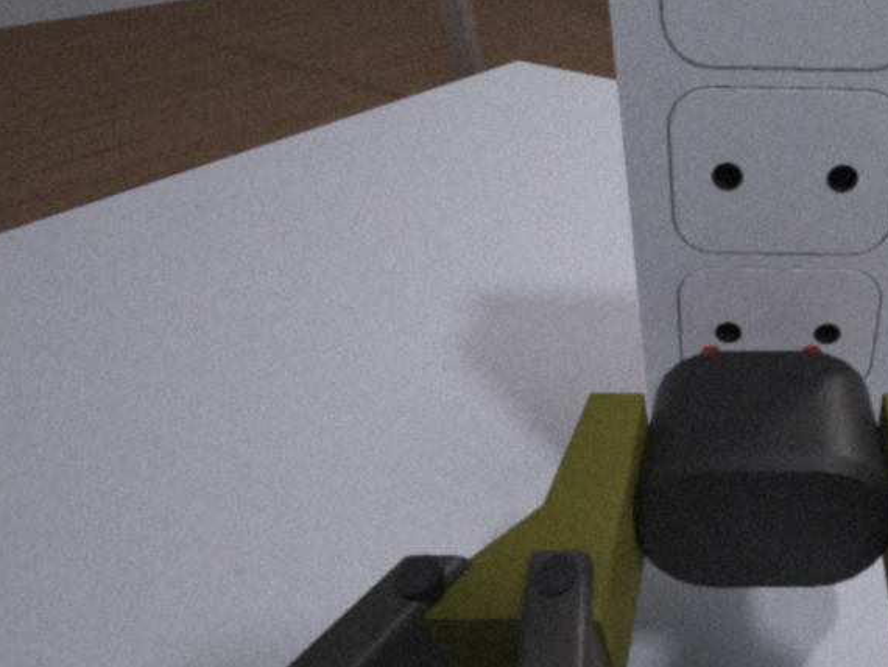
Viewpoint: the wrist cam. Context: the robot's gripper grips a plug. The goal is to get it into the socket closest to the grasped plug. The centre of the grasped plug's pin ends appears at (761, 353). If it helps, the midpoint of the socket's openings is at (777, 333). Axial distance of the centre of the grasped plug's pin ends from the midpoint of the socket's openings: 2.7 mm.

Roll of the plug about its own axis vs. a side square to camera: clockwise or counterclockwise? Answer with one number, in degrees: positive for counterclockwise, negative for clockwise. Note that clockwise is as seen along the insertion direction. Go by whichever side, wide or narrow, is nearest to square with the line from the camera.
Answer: -1
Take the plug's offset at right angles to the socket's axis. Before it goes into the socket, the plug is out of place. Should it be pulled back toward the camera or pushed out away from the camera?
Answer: Pulled back
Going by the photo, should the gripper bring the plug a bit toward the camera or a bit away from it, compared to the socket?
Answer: A bit toward the camera, 2.5 mm.
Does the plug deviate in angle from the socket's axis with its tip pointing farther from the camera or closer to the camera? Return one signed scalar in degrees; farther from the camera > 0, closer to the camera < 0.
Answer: 6
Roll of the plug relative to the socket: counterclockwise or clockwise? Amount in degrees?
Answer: Counterclockwise, 1°
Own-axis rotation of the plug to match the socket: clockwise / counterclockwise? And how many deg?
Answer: Clockwise, 1°
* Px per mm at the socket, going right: 5.2
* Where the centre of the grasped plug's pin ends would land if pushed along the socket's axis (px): (761, 343)
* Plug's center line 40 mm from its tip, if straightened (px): (762, 547)
